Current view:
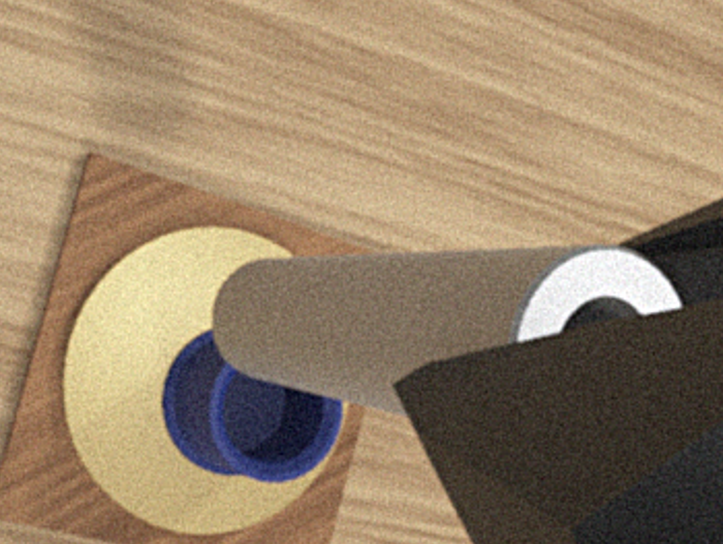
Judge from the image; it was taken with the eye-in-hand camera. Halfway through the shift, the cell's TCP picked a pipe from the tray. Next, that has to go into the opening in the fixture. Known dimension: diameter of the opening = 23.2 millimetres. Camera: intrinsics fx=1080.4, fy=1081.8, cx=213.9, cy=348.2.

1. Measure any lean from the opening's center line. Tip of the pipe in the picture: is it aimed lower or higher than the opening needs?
higher

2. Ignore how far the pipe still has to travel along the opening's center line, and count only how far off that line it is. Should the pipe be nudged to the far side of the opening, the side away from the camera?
Yes

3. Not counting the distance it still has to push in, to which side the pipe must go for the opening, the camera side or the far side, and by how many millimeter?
To the far side, 11.8 mm.

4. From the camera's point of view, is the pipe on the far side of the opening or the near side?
The near side

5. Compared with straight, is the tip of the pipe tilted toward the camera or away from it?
The tip is tilted 2° away from the camera.

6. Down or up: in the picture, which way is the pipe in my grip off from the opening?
up
